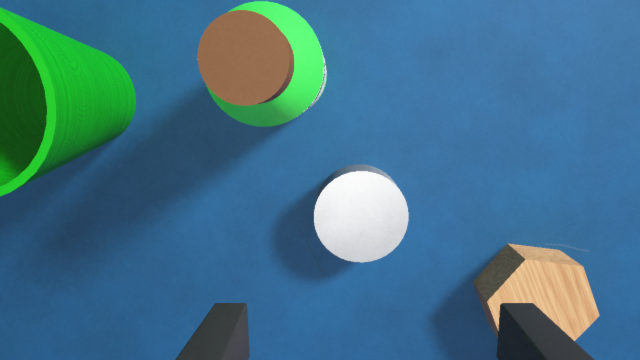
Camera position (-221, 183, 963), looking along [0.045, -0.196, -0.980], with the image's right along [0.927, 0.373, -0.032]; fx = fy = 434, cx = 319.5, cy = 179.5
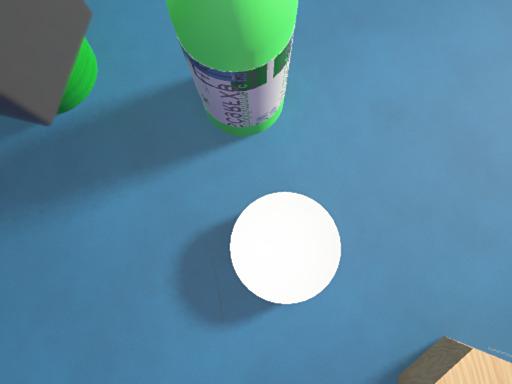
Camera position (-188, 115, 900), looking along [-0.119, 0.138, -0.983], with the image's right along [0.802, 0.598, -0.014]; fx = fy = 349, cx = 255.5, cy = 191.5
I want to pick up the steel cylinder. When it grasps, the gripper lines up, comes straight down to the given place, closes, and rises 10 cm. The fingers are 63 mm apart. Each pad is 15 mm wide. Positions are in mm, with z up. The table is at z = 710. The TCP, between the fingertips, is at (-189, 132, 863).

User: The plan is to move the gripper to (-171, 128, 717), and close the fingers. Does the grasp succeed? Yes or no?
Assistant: No

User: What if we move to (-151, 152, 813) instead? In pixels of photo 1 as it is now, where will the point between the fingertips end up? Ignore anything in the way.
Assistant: (480, 247)

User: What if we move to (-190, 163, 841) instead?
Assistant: (405, 196)

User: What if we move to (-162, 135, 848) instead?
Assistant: (458, 325)

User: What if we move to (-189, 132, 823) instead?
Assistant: (362, 268)

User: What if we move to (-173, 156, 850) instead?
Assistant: (460, 251)

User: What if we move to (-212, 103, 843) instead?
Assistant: (263, 347)

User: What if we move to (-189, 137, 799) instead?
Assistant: (363, 234)

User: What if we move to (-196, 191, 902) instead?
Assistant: (522, 107)
